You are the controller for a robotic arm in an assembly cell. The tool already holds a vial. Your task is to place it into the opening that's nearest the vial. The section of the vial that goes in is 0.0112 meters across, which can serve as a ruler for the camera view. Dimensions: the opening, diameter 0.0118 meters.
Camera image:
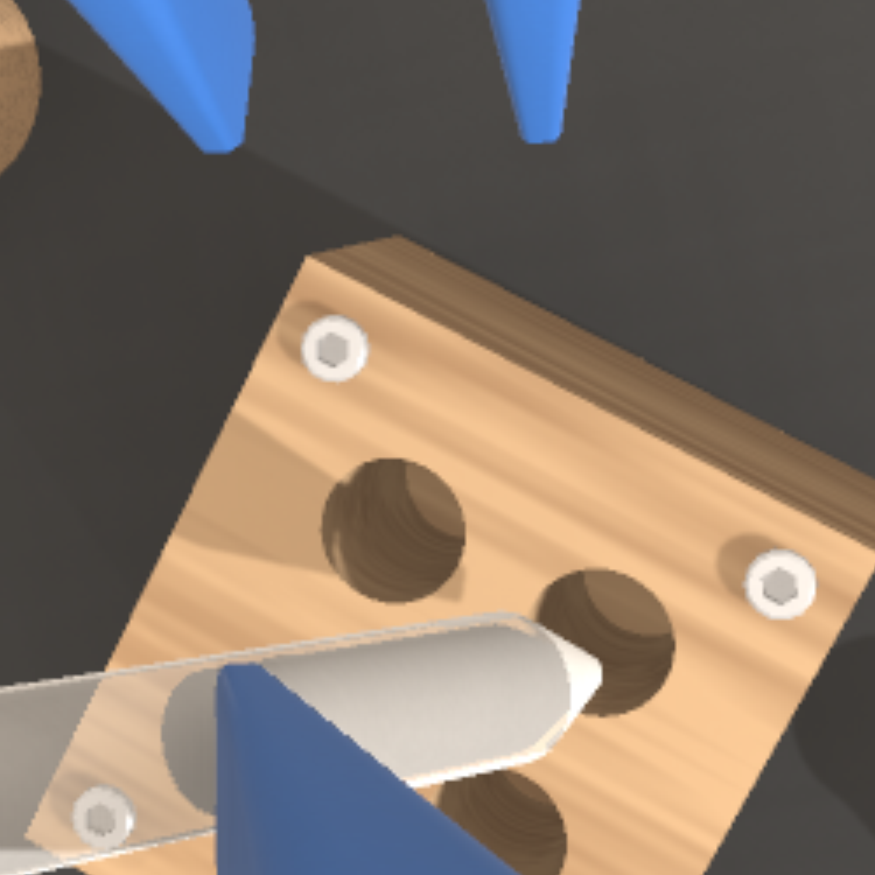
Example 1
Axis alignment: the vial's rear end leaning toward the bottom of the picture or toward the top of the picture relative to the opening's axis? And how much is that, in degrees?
up, 2°
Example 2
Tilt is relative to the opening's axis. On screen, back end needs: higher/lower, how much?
Lower, 2°
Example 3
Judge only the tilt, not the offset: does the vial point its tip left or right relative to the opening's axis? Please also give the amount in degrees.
right, 27°
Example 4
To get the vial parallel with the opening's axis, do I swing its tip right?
no
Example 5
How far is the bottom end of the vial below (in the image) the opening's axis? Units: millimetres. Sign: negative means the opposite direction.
1.0
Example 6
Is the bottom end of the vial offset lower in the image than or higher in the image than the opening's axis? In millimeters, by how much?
lower, 1.0 mm
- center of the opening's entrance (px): [598, 642]
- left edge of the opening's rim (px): [523, 638]
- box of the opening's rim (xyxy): [523, 569, 674, 716]
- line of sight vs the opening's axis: 14°
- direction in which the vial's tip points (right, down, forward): [0.71, -0.03, 0.70]
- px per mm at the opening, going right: 12.9
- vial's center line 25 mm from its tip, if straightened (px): [534, 749]
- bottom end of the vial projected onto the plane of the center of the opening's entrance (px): [598, 655]
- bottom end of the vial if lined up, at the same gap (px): [586, 659]
